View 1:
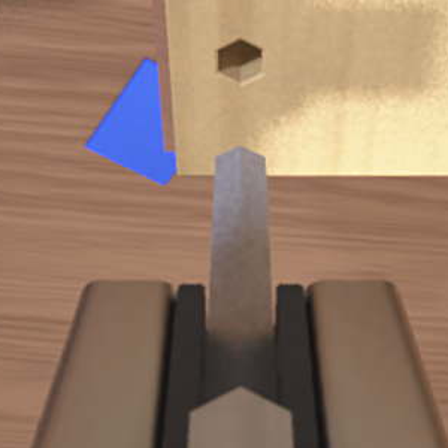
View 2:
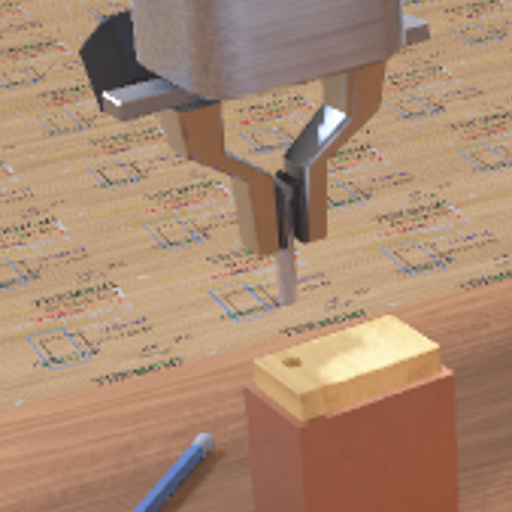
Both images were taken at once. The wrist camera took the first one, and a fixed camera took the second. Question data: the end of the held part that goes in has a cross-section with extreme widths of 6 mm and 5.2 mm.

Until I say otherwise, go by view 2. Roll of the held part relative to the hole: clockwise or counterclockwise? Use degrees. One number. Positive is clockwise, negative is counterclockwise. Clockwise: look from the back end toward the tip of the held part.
0
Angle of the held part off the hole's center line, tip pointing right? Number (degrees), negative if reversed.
0
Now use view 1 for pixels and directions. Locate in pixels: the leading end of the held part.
(240, 166)
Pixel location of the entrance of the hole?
(240, 62)
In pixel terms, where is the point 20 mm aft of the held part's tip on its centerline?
(240, 322)
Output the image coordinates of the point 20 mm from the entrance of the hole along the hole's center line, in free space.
(240, 161)
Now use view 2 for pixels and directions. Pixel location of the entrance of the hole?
(293, 362)
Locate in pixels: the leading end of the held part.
(289, 302)
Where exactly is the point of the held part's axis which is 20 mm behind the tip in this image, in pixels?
(284, 244)
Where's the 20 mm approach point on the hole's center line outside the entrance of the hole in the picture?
(289, 305)
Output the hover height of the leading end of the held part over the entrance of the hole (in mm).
21
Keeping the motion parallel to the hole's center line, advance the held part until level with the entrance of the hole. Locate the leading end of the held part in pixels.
(293, 362)
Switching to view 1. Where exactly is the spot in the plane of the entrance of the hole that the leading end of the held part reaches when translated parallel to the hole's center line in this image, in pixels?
(240, 62)
